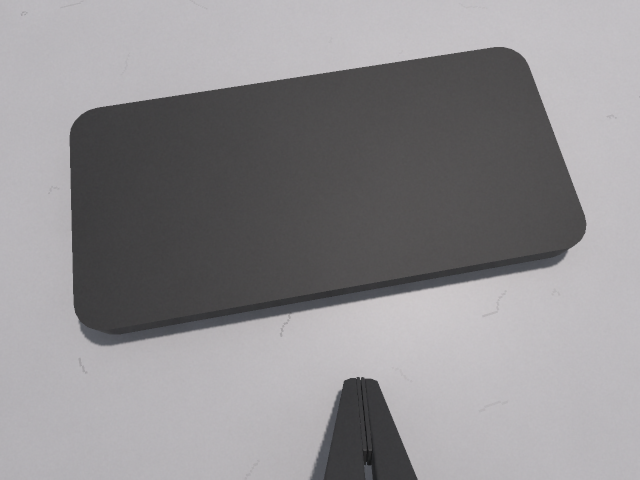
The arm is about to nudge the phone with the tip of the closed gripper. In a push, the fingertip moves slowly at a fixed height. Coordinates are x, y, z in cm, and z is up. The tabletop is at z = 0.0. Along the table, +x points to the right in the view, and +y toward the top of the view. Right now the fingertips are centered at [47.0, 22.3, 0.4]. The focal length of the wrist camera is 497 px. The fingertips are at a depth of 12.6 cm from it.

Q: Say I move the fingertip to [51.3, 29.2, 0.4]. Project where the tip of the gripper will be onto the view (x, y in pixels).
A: [499, 140]

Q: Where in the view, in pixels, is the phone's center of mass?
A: [319, 181]

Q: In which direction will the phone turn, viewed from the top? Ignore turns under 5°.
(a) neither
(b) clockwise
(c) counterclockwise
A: c
